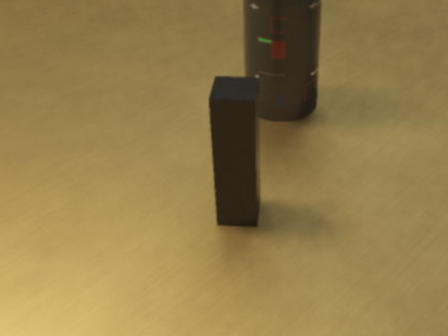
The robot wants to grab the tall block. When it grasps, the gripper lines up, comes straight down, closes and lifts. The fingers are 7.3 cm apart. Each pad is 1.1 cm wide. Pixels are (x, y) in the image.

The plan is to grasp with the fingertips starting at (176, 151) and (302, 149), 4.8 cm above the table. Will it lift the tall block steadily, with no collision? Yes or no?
Yes
